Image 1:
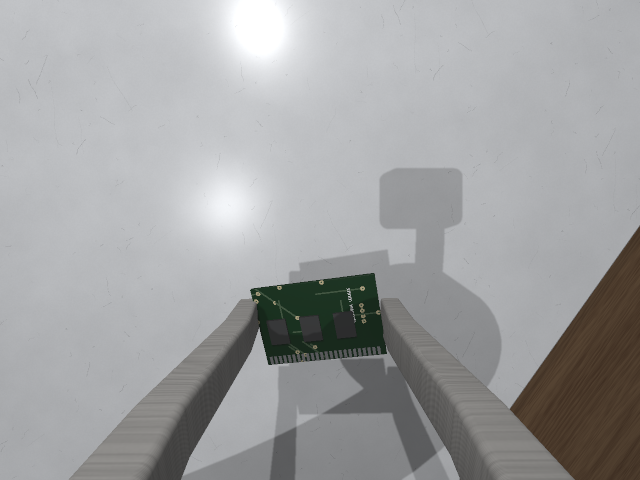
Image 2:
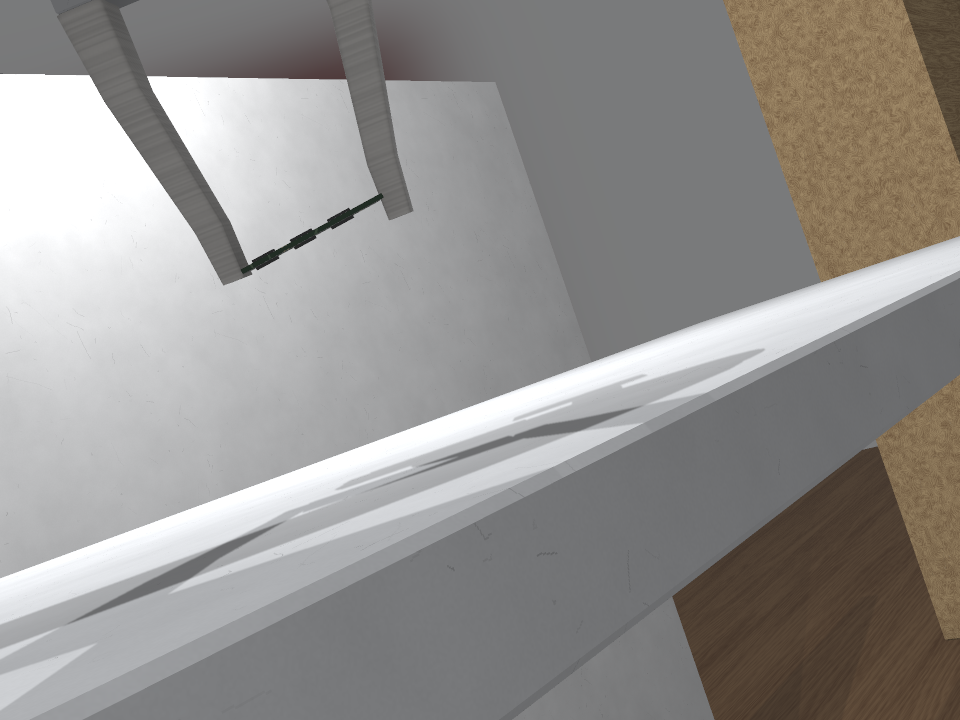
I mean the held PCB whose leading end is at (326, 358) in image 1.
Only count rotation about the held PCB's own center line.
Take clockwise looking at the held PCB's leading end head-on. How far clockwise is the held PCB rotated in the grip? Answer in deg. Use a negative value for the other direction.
-7
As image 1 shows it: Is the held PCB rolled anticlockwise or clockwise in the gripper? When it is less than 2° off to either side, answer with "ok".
Clockwise
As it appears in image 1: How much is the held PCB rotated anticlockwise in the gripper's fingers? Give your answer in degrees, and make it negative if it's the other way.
-7
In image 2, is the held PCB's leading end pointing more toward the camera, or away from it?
Toward
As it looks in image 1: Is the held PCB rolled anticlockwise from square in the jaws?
No
